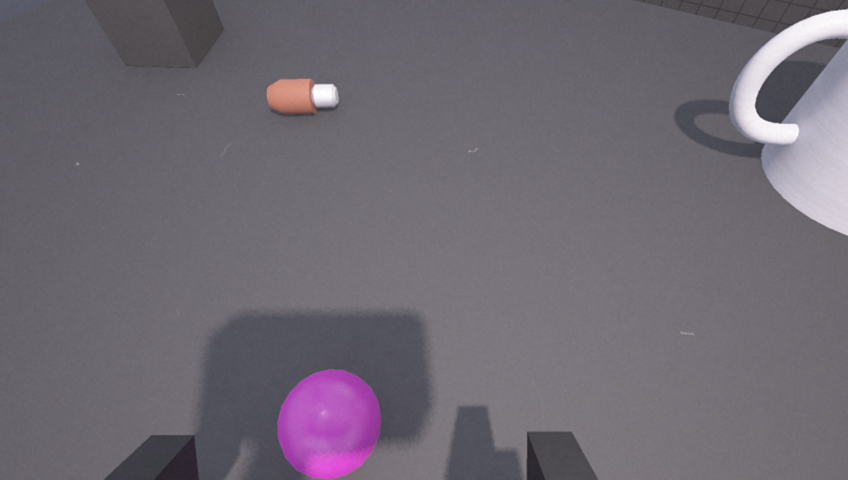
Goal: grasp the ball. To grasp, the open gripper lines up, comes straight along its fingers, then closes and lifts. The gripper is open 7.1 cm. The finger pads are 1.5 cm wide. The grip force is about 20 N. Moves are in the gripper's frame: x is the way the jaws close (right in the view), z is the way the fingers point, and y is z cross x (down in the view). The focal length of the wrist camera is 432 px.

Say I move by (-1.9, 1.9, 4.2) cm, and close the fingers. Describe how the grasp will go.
It's held firmly, and lifts cleanly.

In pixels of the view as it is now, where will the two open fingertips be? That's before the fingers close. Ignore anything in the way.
(216, 433) and (437, 431)

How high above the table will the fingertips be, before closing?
1.7 cm

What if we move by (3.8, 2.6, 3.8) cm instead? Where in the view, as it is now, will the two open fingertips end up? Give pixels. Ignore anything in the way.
(392, 459) and (622, 457)

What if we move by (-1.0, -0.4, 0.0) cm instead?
(148, 448) and (477, 445)

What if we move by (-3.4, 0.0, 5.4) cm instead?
(183, 360) and (390, 358)

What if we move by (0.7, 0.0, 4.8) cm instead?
(296, 367) and (514, 365)

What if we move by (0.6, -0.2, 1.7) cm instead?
(257, 411) and (536, 409)

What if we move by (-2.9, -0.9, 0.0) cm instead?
(61, 429) and (390, 426)
